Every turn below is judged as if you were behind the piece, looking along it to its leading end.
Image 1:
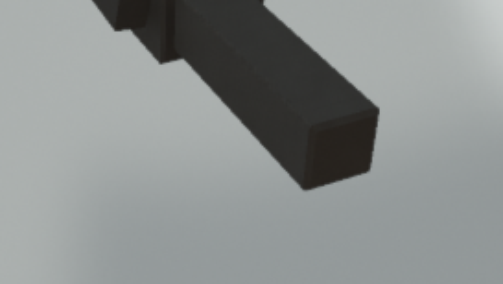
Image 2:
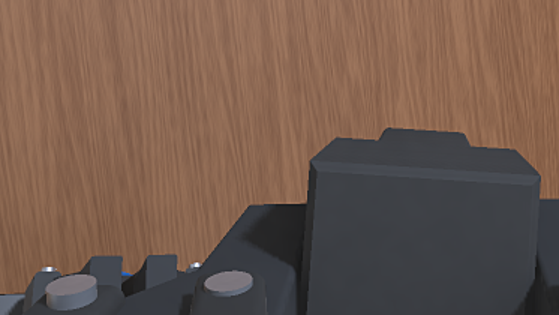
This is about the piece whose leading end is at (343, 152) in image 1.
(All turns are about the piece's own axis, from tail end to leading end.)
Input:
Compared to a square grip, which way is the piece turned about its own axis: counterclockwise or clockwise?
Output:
clockwise
